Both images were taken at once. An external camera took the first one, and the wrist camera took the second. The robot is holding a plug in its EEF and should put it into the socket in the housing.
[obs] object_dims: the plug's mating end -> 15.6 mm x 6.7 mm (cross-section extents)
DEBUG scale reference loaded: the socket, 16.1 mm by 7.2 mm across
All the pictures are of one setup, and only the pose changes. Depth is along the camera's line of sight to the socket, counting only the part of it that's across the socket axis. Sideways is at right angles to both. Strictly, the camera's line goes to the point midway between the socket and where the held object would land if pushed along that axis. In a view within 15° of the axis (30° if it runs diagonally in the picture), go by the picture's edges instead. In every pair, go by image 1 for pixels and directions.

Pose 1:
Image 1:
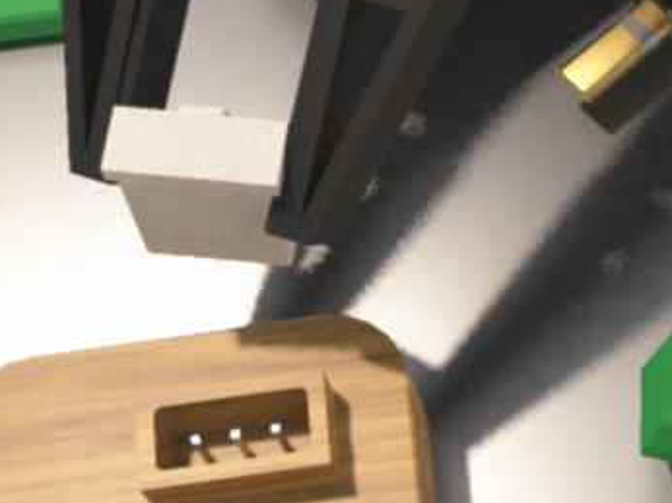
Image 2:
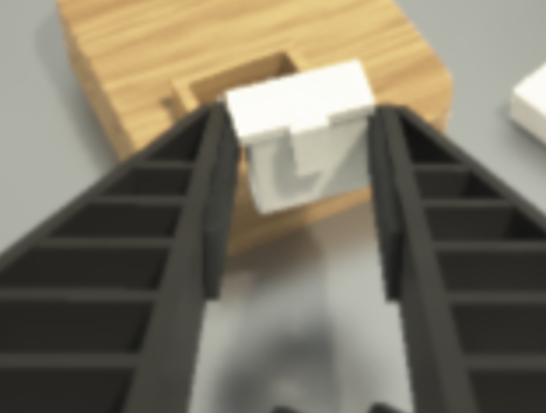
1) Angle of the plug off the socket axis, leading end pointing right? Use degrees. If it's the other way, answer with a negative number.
-5
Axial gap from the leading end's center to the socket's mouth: 1.6 mm

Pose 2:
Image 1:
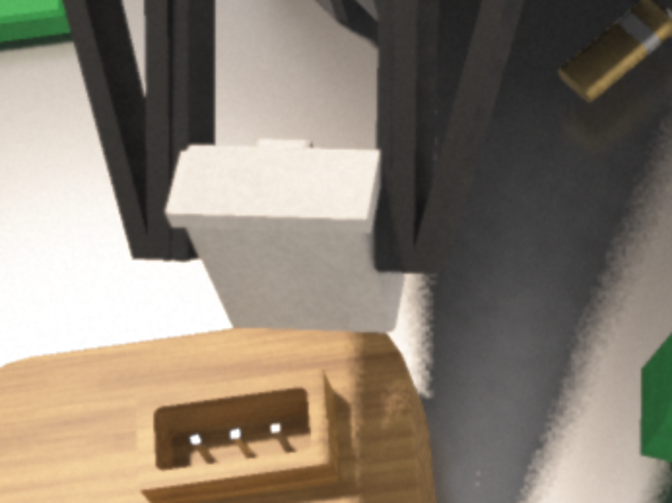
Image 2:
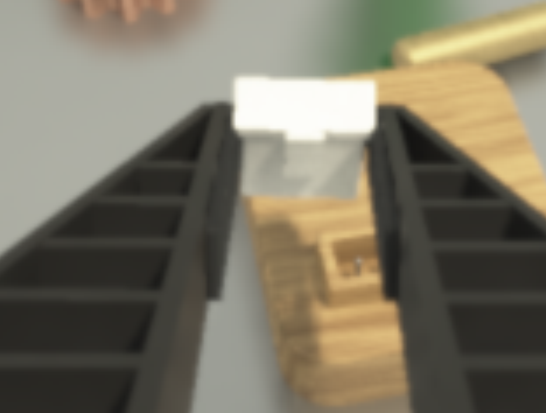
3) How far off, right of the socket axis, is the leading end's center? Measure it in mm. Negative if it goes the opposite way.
13.2
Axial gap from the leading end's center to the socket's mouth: 23.3 mm

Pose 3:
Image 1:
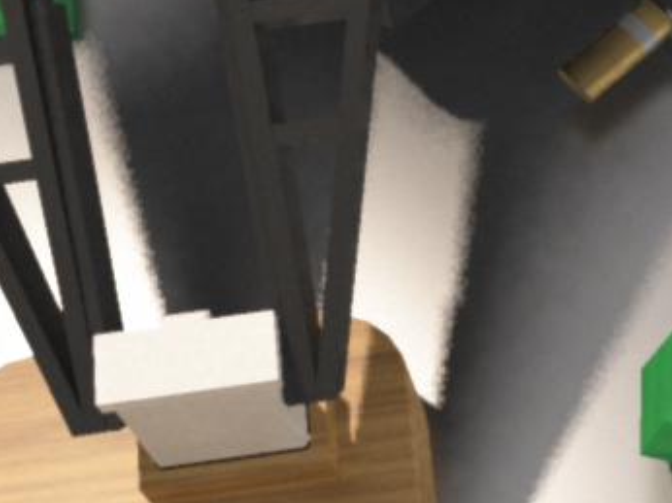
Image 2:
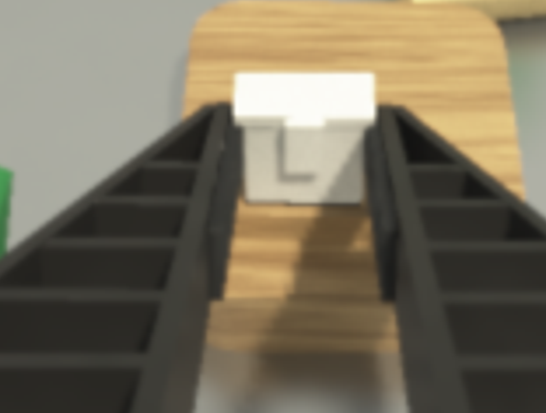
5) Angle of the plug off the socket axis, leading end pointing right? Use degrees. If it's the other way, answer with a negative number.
0
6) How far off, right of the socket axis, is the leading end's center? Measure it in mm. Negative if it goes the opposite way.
0.0
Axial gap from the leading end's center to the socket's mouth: 0.1 mm
